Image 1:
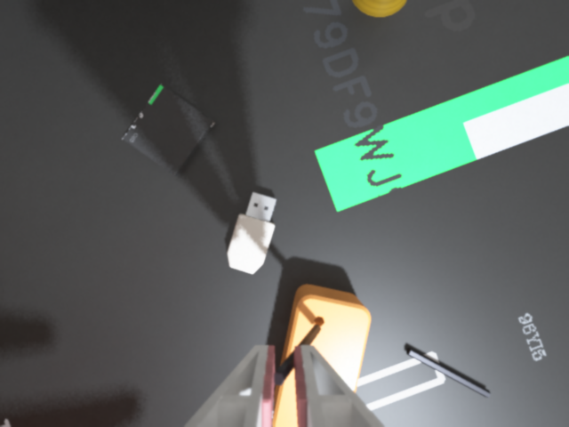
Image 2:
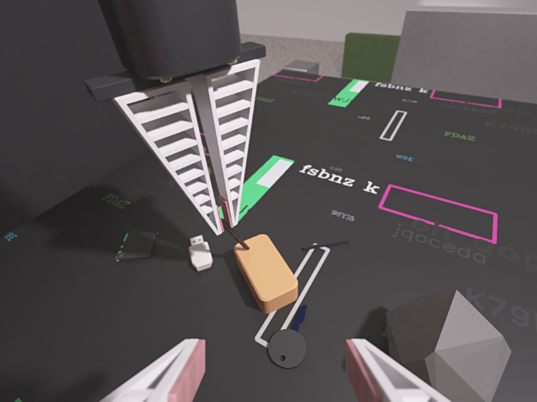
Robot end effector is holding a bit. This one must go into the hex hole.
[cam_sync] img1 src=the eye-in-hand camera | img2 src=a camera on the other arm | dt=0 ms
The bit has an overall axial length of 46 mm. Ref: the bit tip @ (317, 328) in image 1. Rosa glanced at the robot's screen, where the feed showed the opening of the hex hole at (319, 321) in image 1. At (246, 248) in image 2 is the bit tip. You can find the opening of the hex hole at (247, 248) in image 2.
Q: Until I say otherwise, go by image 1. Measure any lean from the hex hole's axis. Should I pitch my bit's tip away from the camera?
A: No.
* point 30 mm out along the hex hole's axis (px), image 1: (330, 355)

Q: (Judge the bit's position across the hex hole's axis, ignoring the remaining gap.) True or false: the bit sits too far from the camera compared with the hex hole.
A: True

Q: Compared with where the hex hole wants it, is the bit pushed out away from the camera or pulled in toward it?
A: Pushed out

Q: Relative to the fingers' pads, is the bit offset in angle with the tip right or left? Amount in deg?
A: right, 20 degrees
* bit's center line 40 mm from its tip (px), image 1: (284, 370)

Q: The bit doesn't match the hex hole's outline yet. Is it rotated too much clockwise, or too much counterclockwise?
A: It's rotated too much counterclockwise.

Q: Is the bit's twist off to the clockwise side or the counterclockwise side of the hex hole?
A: counterclockwise
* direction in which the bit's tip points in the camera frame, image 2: [0.36, 0.57, 0.74]
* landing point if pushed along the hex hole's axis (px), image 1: (316, 325)
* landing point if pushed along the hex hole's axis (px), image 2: (247, 250)

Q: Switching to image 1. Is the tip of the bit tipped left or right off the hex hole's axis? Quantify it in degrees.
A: right, 18 degrees

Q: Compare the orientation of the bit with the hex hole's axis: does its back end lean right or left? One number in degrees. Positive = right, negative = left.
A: -18
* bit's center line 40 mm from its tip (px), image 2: (224, 223)

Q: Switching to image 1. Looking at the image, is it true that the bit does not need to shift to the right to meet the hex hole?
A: No

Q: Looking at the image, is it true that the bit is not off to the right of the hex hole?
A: Yes
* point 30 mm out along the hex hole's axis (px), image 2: (243, 224)
